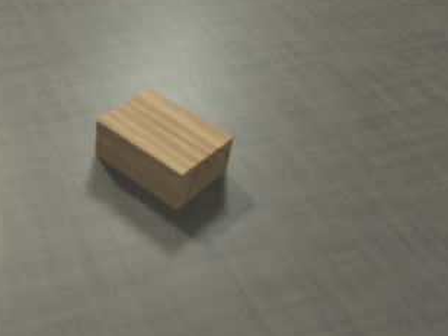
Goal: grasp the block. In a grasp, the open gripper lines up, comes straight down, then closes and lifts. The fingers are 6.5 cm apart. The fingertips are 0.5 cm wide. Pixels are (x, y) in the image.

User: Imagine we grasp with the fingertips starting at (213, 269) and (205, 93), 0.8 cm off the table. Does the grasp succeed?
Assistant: No.
